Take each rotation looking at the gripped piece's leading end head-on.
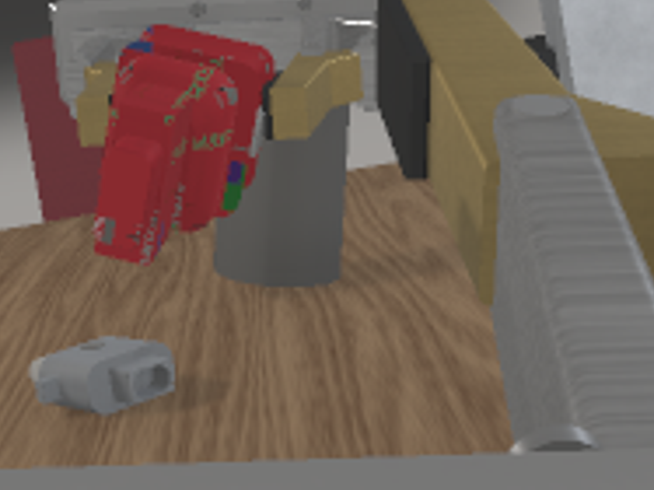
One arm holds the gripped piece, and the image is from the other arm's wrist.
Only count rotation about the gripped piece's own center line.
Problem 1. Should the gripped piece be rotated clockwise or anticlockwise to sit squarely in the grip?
Anticlockwise
